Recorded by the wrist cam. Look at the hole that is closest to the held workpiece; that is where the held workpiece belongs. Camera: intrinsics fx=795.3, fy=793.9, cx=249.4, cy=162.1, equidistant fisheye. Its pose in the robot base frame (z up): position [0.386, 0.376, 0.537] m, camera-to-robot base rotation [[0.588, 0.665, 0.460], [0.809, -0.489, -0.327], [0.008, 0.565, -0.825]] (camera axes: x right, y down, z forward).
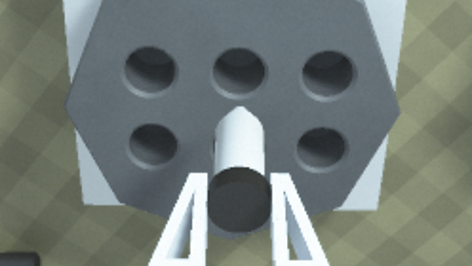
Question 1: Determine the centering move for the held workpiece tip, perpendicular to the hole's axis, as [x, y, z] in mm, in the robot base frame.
[-2.8, 1.7, 0.0]
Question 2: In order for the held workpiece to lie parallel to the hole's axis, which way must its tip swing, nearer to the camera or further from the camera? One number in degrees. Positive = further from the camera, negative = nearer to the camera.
0
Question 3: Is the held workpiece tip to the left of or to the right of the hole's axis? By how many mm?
0 mm
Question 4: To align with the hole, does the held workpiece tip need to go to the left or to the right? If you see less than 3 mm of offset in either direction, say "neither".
neither
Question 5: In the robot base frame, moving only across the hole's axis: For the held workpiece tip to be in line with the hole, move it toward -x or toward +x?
-x
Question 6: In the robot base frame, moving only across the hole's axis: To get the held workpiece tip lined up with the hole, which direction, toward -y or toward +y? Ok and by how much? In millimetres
+y, 2 mm
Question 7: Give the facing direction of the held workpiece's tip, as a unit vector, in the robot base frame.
[0.00, 0.00, -1.00]
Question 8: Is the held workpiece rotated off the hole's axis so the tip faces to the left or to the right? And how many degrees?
0 deg
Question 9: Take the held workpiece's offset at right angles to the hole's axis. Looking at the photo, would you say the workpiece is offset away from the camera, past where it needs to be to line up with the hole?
Yes
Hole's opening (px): (238, 73)
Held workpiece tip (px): (239, 110)
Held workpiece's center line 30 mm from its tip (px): (239, 181)
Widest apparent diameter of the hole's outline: 52 px
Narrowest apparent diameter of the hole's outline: 45 px
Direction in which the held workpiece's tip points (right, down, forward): [-0.01, -0.56, 0.83]
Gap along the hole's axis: 14 mm
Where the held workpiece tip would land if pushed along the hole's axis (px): (239, 84)
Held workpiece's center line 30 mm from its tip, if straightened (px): (239, 181)
